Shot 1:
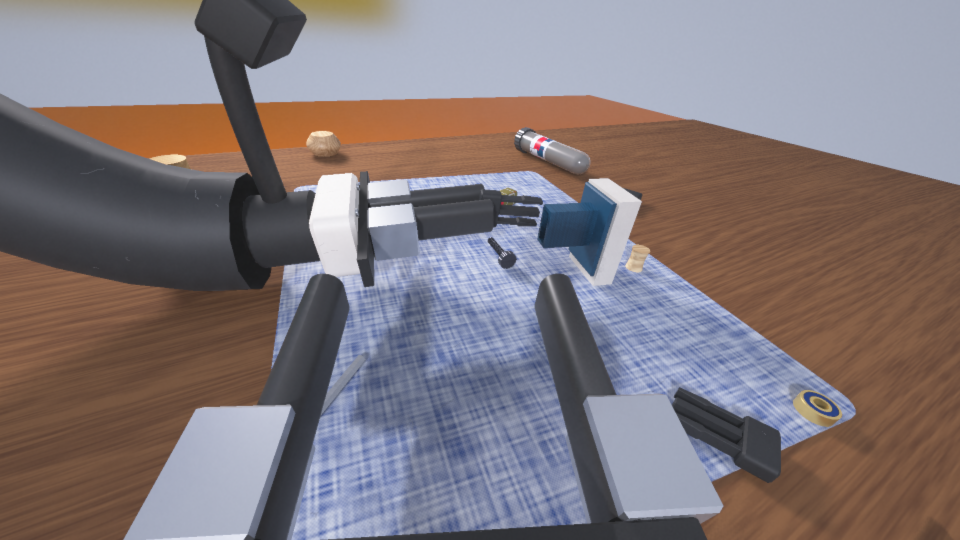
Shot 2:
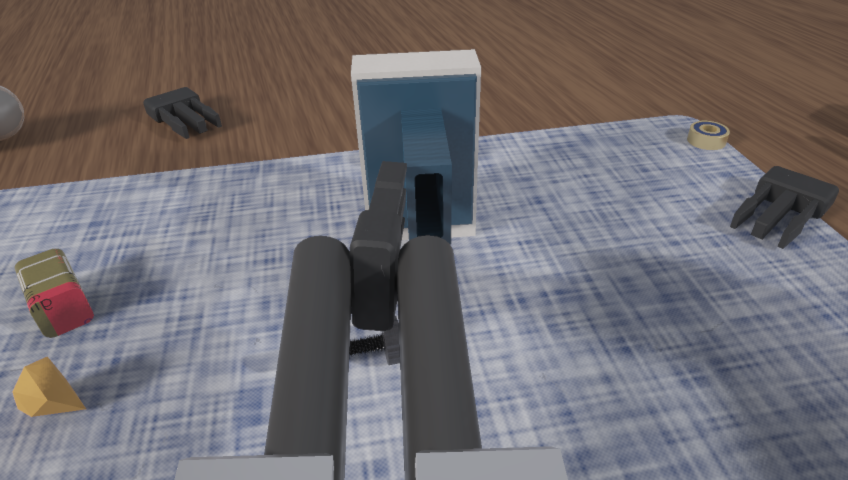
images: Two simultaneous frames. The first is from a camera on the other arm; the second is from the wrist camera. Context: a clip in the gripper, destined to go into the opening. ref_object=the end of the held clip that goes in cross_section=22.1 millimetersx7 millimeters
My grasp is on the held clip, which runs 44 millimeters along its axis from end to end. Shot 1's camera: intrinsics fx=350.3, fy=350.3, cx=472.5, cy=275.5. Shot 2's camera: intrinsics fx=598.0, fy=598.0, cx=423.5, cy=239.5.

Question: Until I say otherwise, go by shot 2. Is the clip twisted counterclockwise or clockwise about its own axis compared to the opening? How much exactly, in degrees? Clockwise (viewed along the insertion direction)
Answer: Clockwise, 4 deg
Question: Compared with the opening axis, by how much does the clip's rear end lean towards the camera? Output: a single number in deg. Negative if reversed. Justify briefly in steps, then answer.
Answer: Tip at (393, 193)
30 mm back along its center line: (379, 254)
If it were straight, that would be at (396, 260)
The difference has a component of 5.7 px closer to the camera
At about 3.18 px/mm, that's 5.7 / 3.18 = 1.8 mm
Its rear end leans asin(1.8 / 30) = 3° that way, so its tip points farther from the camera
Final answer: 3
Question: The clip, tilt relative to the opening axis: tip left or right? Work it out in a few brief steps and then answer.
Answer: Tip at (393, 193)
30 mm back along its center line: (379, 254)
If it were straight, that would be at (396, 260)
The difference has a component of 15.7 px left
At about 4.09 px/mm, that's 15.7 / 4.09 = 3.8 mm
Its rear end leans asin(3.8 / 30) = 7° that way, so its tip points right
Final answer: Right
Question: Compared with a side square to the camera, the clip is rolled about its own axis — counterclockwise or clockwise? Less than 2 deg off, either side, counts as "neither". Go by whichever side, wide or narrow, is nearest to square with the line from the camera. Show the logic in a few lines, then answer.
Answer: Across its tip, its midline runs from (381, 192) to (405, 194)
Square to the camera, that would run from (381, 190) to (405, 196)
So it's rolled about 10° counterclockwise
Final answer: Counterclockwise
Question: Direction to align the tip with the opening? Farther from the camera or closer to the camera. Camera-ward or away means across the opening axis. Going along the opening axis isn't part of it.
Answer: Farther
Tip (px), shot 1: (538, 212)
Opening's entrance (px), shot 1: (543, 226)
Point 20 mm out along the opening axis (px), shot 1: (517, 228)
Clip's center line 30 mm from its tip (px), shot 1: (497, 209)
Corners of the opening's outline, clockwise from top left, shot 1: (544, 209), (549, 214), (543, 243), (538, 238)
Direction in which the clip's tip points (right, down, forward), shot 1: [0.99, 0.04, 0.14]
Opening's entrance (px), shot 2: (429, 207)
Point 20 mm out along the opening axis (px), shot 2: (434, 250)
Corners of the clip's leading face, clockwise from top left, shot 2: (381, 161), (407, 162), (404, 223), (381, 221)
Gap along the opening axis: 1.1 mm
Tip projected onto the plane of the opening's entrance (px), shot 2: (393, 191)
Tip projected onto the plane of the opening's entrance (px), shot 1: (539, 212)
